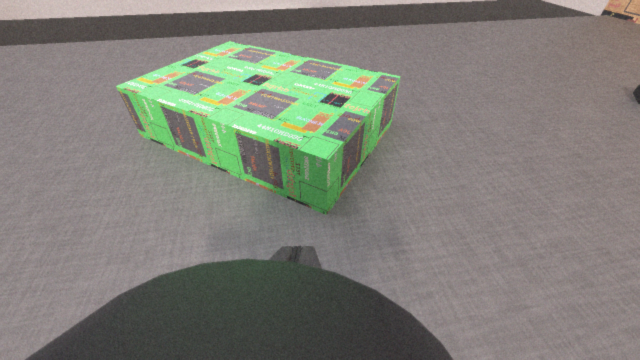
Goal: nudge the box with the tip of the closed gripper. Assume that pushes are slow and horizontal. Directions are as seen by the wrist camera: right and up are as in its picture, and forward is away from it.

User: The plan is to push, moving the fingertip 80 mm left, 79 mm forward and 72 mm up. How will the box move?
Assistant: It slides, and turns clockwise by about 10° (seen from above).

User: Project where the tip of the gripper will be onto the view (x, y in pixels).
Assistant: (207, 141)

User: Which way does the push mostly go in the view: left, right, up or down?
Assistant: up

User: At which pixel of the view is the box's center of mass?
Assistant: (266, 107)

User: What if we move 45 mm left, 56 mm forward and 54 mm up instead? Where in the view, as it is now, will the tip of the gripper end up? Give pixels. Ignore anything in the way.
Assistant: (243, 162)
